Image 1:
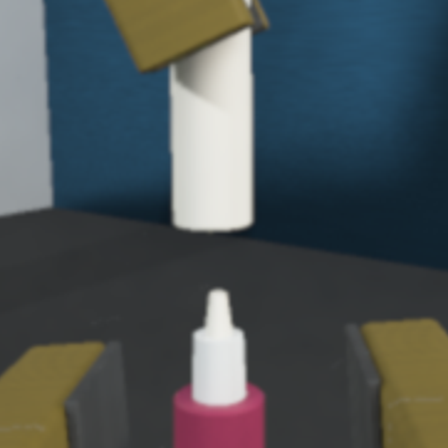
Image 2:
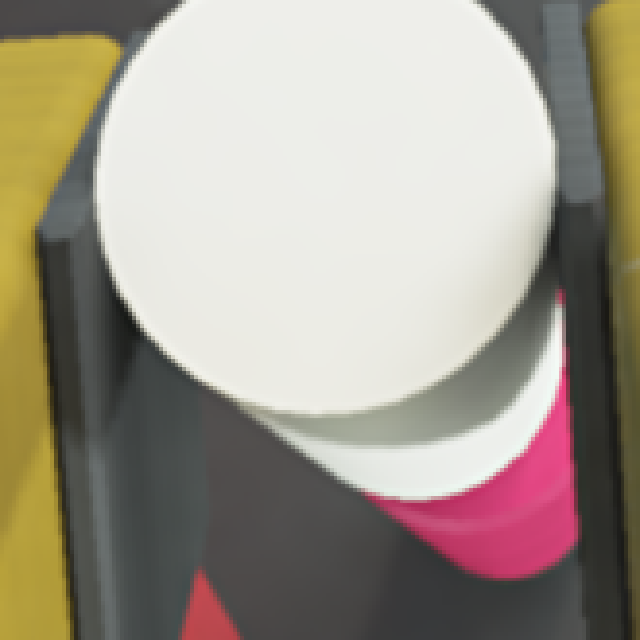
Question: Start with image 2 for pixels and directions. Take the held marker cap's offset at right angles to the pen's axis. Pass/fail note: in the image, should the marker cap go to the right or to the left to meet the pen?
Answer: To the right

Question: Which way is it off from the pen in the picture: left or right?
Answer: Left

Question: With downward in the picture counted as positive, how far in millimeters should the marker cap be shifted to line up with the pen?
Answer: -1 mm

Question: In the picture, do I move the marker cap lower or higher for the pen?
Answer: Move it higher in the picture.

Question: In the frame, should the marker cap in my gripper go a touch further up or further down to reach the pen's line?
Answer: up
